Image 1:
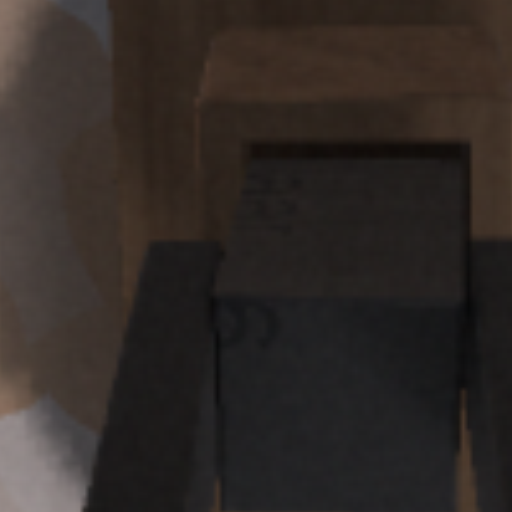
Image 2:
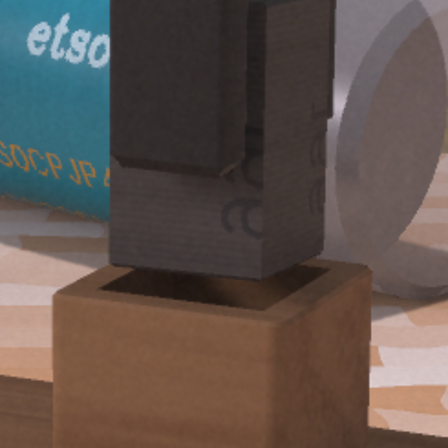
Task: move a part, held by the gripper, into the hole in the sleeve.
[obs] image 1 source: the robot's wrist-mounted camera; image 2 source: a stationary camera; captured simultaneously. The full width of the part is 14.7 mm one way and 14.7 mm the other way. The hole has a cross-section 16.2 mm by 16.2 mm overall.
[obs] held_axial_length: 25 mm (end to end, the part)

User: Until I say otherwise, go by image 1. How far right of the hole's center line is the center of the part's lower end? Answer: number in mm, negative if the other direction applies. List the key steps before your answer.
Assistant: Tip at [357, 255], hole at [357, 248]
Gap along the axis ≈ 1.8 mm
Pushed straight in, it lands at [357, 246]
Its miss has a component of 0.3 px right
Scale that way ≈ 13.99 px/mm
Offset = 0.3 / 13.99 = 0.0 mm
Answer: 0.0

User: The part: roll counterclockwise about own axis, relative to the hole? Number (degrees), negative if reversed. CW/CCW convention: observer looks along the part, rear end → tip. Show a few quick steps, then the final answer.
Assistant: Across its tip, its midline runs from [254, 253] to [461, 256]
Matched to the hole, that would run from [254, 253] to [461, 256]
So it's rolled about 0°
Answer: 0
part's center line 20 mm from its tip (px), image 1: [341, 377]
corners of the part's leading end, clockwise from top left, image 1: [251, 156], [462, 158], [459, 351], [256, 347]
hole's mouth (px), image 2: [216, 278]
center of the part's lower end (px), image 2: [218, 260]
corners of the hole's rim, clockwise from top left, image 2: [95, 289], [173, 248], [332, 268], [263, 311]
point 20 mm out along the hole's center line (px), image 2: [219, 63]
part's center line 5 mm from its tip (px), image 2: [219, 206]
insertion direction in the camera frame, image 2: [-0.05, 0.97, 0.26]
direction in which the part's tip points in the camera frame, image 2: [-0.05, 0.98, 0.20]
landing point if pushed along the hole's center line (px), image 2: [218, 279]
